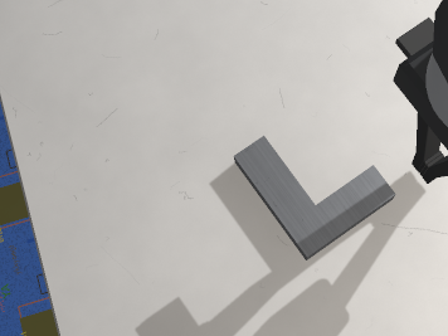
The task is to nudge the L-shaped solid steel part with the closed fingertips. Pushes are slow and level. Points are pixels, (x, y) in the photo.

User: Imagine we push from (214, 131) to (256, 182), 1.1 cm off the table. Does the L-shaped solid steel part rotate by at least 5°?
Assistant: Yes
